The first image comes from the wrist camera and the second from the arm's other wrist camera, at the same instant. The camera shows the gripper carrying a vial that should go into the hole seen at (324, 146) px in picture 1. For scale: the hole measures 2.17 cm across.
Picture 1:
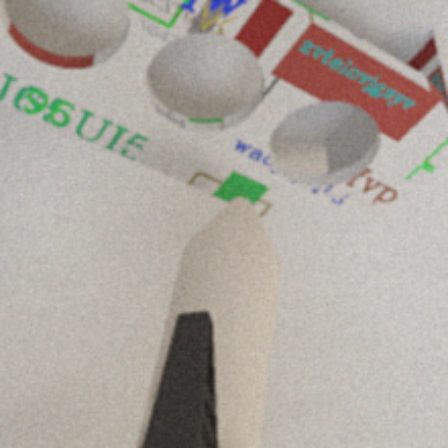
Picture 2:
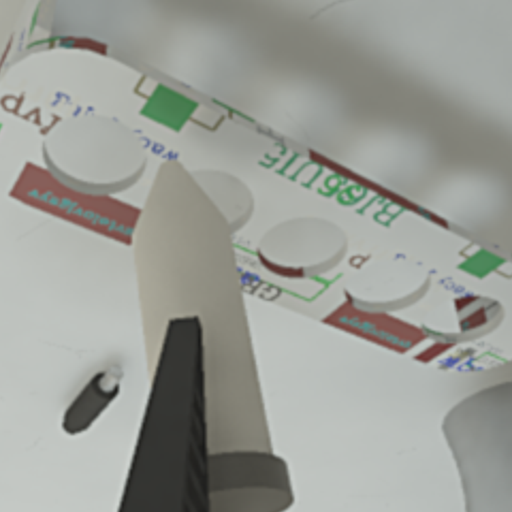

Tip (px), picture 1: (241,206)
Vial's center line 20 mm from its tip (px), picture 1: (228,277)
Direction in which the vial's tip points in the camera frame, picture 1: [0.14, -0.76, 0.64]
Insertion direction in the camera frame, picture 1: [0.00, -0.83, 0.55]
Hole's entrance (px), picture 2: (94,157)
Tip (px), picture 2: (170,167)
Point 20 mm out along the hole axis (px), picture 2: (87,227)
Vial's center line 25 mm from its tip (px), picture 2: (187,274)
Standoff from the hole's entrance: 10.1 mm
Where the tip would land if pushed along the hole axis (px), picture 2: (171,133)
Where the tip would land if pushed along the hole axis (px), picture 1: (240,170)

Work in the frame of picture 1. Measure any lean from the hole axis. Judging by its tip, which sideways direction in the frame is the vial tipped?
Right

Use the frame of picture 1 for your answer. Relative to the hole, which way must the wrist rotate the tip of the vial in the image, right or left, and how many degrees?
Left, 7 degrees

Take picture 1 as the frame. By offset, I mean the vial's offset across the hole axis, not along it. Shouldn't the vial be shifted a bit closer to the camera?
Yes

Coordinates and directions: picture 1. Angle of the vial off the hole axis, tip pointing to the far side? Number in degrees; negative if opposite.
7

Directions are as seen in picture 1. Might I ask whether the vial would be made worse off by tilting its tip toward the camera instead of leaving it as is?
No
